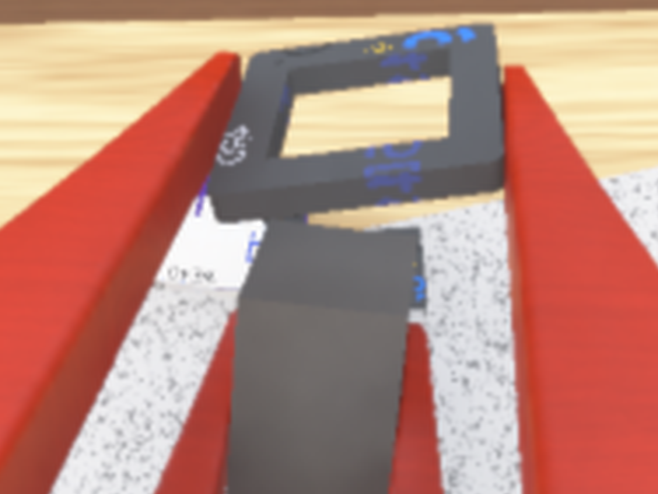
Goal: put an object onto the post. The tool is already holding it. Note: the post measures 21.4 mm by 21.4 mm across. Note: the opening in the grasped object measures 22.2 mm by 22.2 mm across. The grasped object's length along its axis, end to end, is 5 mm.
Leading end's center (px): (369, 129)
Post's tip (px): (333, 264)
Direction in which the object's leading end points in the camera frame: [0.15, 0.86, 0.48]
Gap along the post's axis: 19 mm
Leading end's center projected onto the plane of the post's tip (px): (357, 257)

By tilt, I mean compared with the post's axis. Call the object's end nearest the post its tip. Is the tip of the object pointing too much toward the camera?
No

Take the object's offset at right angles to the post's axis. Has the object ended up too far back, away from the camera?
Yes

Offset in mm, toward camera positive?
-3 mm

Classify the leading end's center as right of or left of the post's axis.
Right

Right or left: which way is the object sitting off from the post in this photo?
right

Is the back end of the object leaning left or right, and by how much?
Left, 15.0°

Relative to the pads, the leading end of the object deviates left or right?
Right

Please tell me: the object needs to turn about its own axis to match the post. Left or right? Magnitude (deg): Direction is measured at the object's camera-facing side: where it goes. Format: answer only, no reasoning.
Left, 1.3 deg
